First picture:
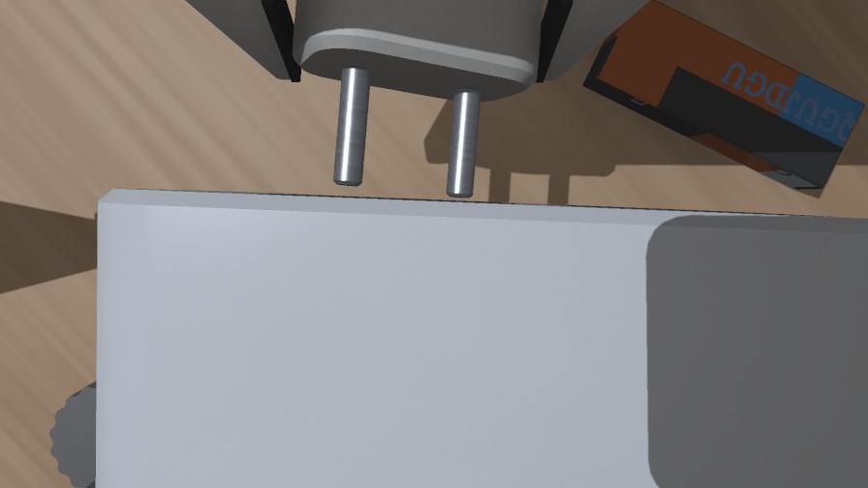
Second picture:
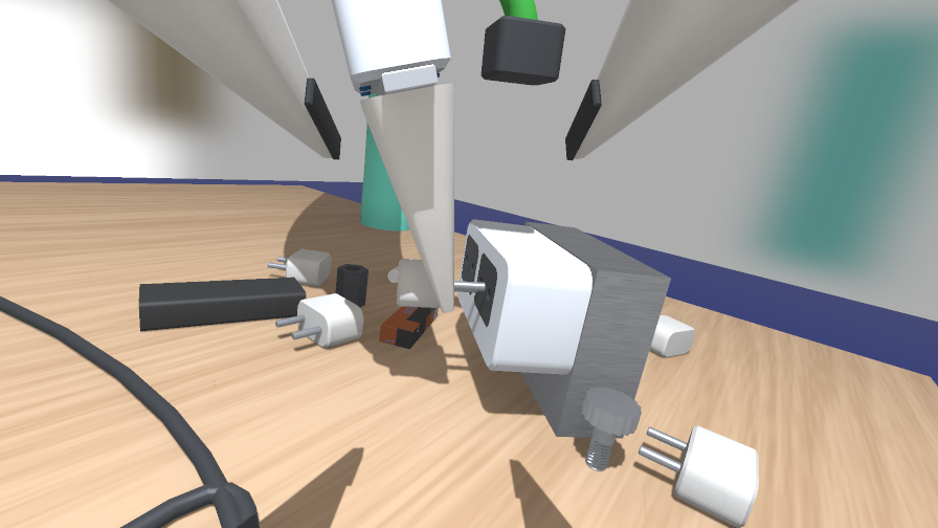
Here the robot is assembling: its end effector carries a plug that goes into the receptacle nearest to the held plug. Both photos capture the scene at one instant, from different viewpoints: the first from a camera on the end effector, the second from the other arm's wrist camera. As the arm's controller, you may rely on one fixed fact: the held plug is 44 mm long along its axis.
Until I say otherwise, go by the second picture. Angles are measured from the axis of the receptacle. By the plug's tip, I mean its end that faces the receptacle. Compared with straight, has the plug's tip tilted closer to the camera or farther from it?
Closer to the camera.

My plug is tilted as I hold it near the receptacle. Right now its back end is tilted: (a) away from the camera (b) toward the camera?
a

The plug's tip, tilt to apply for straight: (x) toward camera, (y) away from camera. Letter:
y

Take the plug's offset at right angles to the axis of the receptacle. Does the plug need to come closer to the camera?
Yes.

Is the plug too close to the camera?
No.

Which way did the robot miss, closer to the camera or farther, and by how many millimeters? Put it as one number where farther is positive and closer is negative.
+2 mm

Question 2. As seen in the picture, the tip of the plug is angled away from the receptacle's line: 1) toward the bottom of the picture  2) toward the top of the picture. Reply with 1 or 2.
2

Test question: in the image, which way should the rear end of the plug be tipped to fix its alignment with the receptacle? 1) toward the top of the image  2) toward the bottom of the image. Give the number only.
1
